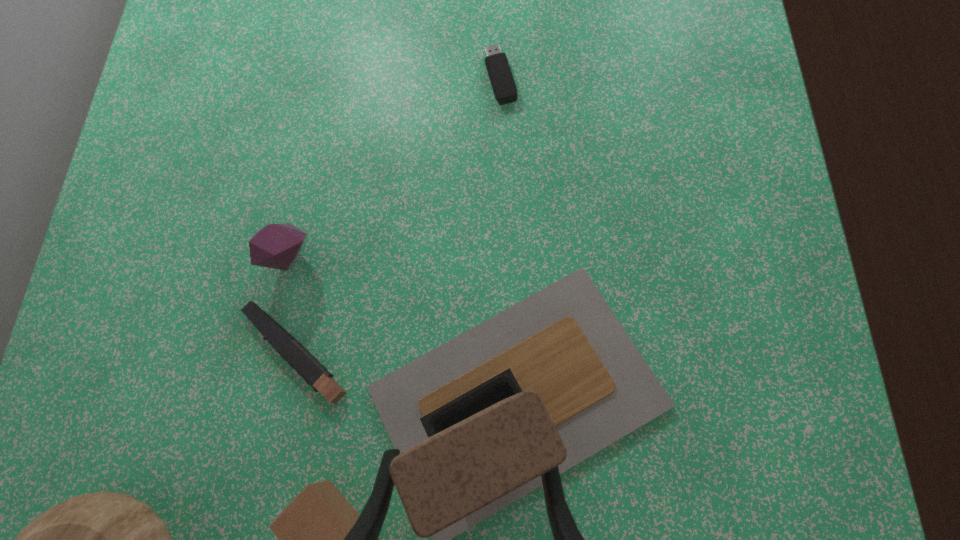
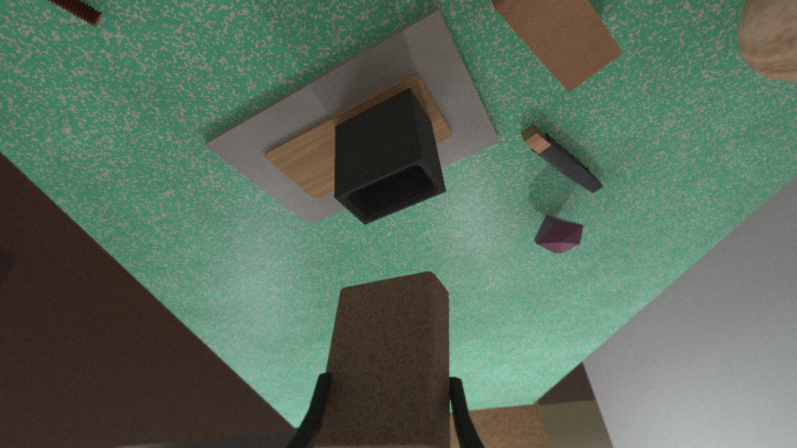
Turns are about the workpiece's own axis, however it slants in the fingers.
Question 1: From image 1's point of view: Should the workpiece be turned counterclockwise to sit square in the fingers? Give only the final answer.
no
